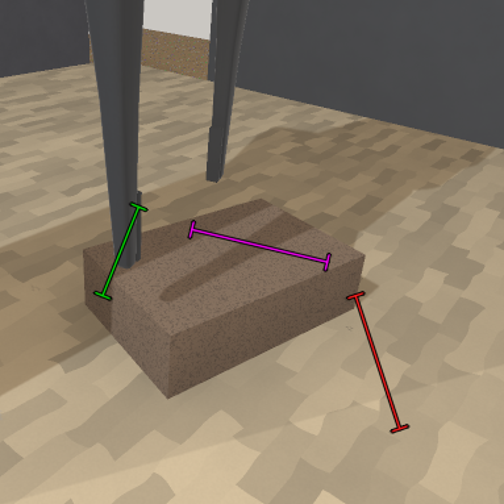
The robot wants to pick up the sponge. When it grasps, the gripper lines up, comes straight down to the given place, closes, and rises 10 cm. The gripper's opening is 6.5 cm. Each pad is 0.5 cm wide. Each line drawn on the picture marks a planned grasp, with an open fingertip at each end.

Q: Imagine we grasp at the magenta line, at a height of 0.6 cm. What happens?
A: It slips out as the fingers close.
